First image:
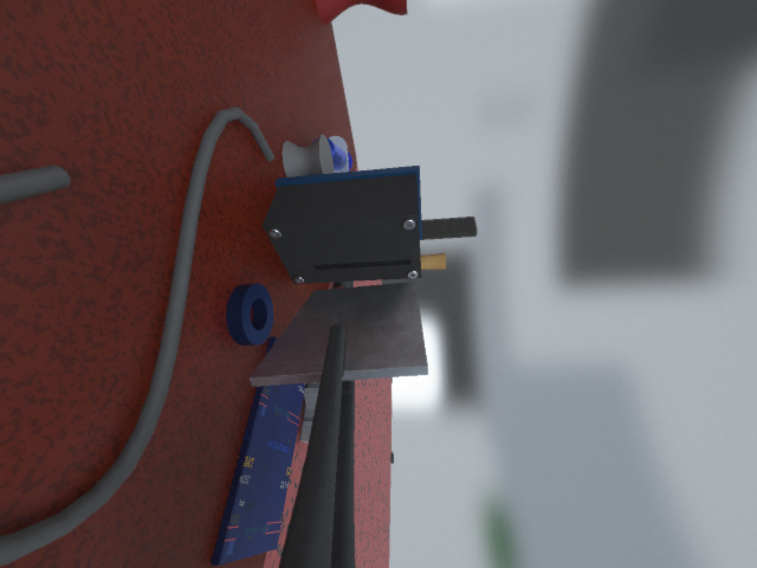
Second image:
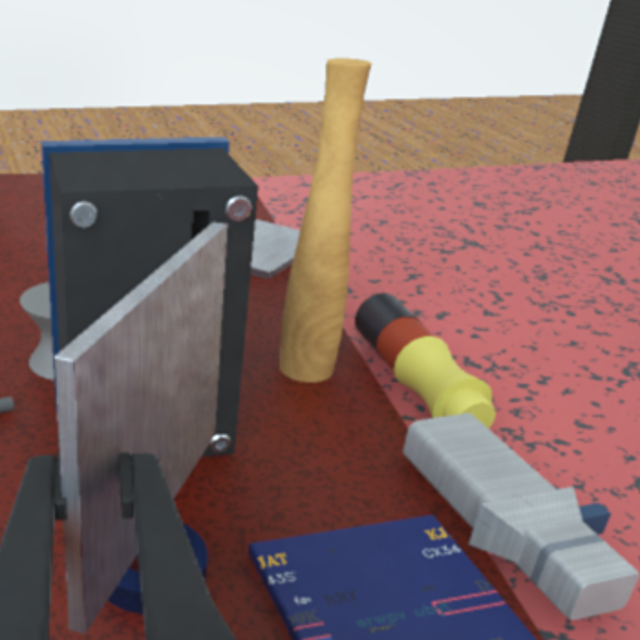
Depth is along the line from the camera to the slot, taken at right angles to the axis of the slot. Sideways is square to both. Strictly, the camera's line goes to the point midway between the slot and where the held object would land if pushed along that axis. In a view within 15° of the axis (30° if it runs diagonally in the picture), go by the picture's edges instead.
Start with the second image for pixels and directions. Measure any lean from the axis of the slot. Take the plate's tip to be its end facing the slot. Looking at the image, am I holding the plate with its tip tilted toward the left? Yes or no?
No

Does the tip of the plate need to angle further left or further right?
Further left

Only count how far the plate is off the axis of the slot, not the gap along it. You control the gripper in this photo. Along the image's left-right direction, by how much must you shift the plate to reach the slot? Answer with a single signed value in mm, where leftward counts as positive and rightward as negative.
+2.0 mm

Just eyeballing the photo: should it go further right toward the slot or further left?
It should go further left.

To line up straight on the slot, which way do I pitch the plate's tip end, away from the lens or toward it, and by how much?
Toward the lens, 19°

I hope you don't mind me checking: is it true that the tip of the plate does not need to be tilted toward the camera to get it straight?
No

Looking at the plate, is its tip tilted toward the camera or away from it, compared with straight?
away

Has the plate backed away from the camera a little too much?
No

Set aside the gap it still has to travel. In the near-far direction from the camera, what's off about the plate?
It's too near the camera.
